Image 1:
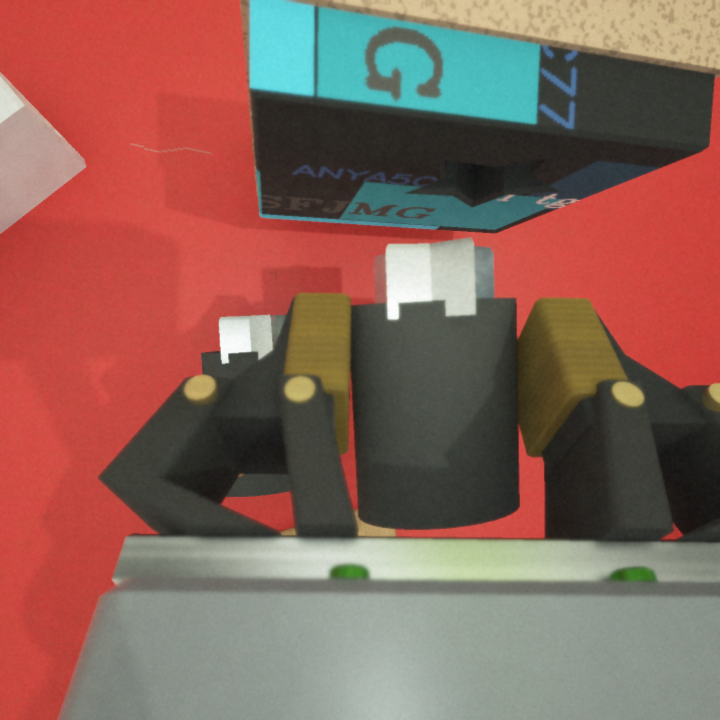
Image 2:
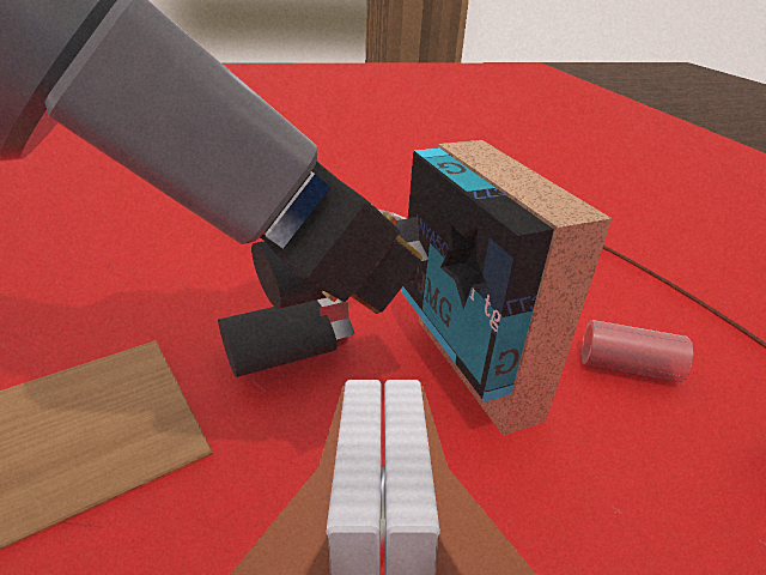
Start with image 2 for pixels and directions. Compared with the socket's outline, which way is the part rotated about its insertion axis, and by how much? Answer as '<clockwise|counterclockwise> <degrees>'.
counterclockwise 5.3
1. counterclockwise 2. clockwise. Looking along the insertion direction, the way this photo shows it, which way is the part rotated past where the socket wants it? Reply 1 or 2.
1
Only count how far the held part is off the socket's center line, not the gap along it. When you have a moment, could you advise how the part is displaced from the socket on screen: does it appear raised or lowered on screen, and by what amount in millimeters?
Raised, 9.5 mm
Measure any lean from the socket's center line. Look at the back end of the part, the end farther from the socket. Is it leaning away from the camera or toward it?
Toward it
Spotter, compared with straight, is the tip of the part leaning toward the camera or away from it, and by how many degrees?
Away from the camera, 3.3°
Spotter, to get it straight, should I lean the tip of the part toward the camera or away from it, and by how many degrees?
Toward the camera, 3.3°
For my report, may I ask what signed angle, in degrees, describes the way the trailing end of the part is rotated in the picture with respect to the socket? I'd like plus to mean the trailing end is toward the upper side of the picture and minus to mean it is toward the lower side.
-2.1°
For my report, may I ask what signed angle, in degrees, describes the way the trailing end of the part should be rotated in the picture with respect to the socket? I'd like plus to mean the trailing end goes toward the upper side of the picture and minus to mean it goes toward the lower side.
+2.1°
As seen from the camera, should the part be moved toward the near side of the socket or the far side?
near
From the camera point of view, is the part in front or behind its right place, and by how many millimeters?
Behind, 9.2 mm
